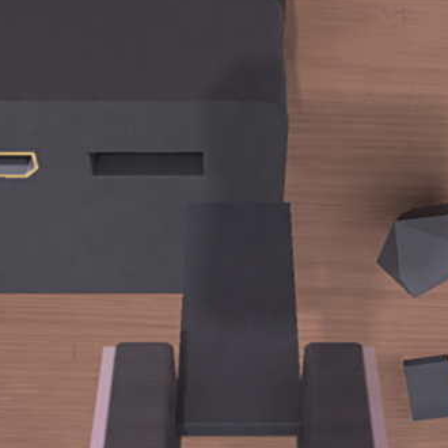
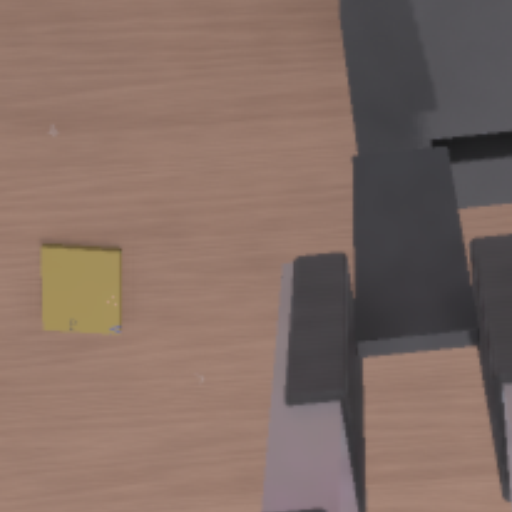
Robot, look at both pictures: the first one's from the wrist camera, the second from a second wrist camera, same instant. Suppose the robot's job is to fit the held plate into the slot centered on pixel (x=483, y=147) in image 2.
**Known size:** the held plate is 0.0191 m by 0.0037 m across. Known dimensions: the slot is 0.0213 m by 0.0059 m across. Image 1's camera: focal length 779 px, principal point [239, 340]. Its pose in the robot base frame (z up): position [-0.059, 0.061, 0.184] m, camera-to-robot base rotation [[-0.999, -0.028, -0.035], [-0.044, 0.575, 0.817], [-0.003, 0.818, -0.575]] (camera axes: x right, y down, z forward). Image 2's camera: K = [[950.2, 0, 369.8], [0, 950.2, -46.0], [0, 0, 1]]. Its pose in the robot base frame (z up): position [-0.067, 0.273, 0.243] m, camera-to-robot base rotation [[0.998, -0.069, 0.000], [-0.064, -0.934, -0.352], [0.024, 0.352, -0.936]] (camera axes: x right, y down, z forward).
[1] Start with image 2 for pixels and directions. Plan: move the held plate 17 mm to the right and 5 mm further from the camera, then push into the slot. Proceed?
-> No. Swing the held plate's back end 2° nearer to the camera, pivoting on its tip. Then make that move, and guide it straight in.
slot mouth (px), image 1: [147, 165]
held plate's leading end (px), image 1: [239, 209]
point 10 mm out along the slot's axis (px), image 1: [143, 202]
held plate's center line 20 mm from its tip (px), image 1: [239, 288]
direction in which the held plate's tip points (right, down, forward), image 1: [0.00, -0.79, 0.61]
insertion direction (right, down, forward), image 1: [0.00, -0.82, 0.58]
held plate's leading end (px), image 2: [400, 158]
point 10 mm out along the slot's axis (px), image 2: [490, 174]
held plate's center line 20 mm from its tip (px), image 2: [406, 223]
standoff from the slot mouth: 7 mm
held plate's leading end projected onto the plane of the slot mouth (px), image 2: [398, 138]
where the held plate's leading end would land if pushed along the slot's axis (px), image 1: [239, 181]
